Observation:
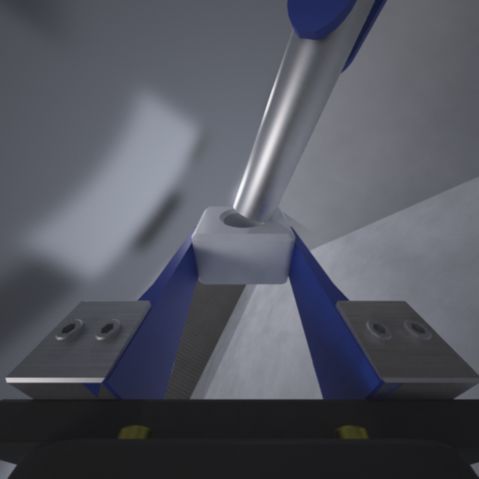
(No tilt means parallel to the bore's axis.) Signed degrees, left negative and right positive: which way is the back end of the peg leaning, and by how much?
+19°
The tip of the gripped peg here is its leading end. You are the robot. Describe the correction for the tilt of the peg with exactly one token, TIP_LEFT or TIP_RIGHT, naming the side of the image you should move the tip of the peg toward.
TIP_RIGHT
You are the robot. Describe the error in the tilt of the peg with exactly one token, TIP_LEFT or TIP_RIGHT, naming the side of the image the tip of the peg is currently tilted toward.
TIP_LEFT
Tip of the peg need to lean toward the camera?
No
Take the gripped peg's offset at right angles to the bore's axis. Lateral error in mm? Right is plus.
4.6 mm
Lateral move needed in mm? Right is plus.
-4.6 mm
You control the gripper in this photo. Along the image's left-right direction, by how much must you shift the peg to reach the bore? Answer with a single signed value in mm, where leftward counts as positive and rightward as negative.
+4.6 mm
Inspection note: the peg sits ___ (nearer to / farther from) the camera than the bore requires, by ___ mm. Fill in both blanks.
Nearer to, 2.7 mm
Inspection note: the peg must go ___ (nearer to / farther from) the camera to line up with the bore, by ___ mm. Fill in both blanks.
Farther from, 2.7 mm
